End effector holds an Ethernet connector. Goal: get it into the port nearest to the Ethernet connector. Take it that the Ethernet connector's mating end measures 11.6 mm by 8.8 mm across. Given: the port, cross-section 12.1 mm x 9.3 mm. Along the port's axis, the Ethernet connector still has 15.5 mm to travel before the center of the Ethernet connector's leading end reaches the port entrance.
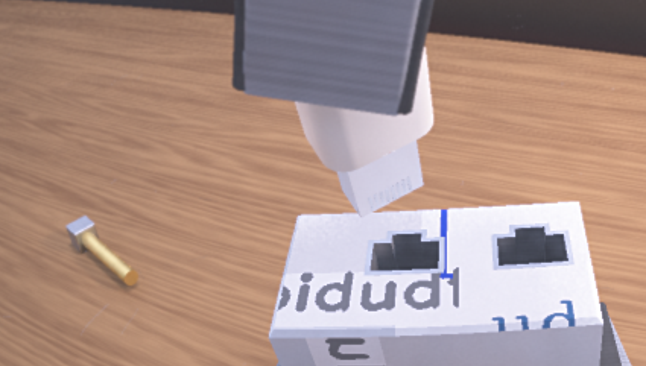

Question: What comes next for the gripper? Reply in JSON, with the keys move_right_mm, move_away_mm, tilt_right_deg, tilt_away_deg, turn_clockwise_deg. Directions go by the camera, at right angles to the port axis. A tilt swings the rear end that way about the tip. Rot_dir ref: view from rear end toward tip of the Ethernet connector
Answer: {"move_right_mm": 1.7, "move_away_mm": -0.3, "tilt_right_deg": 2, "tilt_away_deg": 13, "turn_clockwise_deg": 32}
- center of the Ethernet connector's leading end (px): (382, 188)
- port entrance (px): (405, 256)
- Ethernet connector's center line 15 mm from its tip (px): (368, 126)
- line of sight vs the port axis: 46 deg
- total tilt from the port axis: 13 deg
